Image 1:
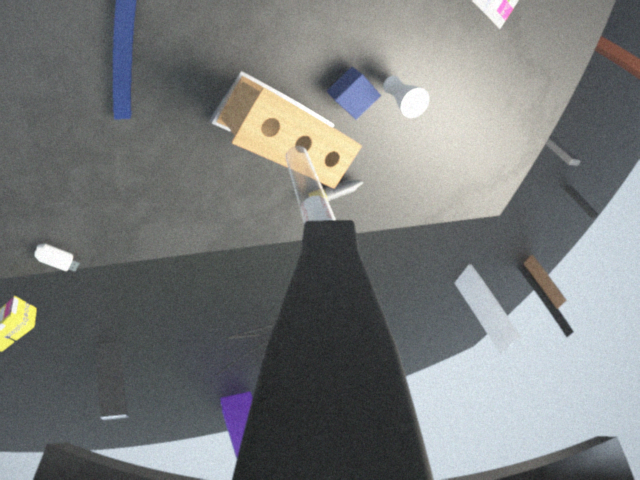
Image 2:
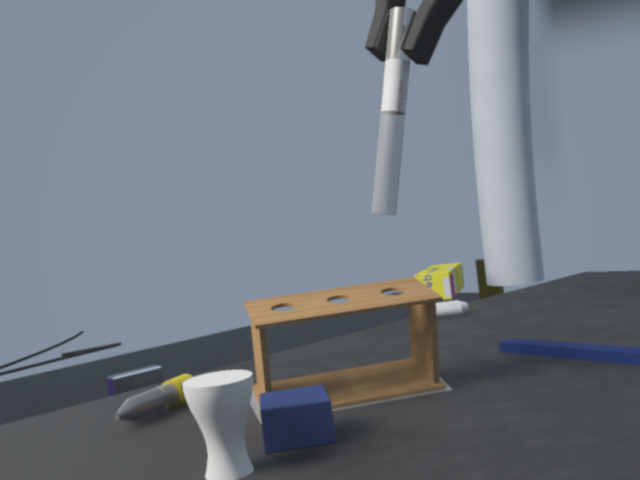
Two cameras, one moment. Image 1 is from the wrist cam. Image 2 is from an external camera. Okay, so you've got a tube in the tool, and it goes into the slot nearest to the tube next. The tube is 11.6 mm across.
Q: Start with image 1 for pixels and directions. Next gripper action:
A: Tilt the tube's back end 15.9° right, pivoting on its tip. Move the tube 3.2 mm up in the image. Then guide it straight in.
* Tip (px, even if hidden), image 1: (296, 155)
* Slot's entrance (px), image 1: (270, 127)
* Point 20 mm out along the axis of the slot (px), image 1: (283, 138)
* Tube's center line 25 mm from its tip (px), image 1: (304, 178)
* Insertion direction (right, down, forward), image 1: [-0.47, -0.57, 0.67]
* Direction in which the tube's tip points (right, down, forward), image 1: [-0.21, -0.64, 0.74]
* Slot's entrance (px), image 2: (393, 291)
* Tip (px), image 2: (383, 214)
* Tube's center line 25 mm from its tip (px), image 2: (388, 162)
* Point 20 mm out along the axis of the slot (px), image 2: (391, 251)
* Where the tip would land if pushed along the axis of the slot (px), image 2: (388, 290)
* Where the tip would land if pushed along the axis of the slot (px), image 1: (270, 132)
